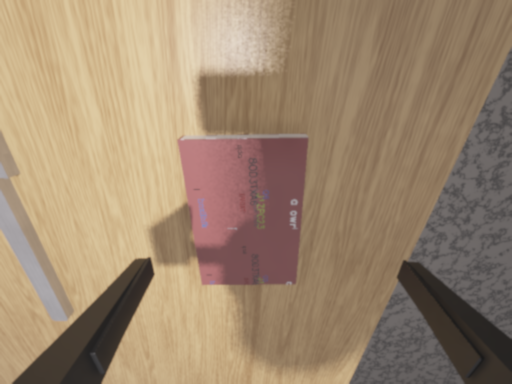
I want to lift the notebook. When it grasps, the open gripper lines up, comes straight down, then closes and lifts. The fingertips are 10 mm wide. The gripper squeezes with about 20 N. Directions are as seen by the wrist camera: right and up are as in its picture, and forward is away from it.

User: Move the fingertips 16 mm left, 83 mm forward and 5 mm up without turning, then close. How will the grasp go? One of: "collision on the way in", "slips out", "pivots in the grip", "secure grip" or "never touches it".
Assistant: never touches it

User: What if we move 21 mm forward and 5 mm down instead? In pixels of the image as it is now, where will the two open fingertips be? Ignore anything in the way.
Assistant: (170, 263) and (375, 266)

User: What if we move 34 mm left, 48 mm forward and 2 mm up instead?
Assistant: (134, 239) and (302, 241)

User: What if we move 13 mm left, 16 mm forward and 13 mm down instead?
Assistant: (141, 281) and (353, 284)

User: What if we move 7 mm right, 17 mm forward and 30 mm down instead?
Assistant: (181, 313) and (393, 316)

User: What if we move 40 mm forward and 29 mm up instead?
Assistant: (182, 197) and (358, 200)

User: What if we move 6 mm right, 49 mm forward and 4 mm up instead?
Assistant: (196, 234) and (363, 237)

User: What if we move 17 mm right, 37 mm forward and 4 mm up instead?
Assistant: (209, 239) and (389, 241)

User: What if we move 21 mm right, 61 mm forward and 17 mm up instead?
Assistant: (221, 214) and (375, 216)
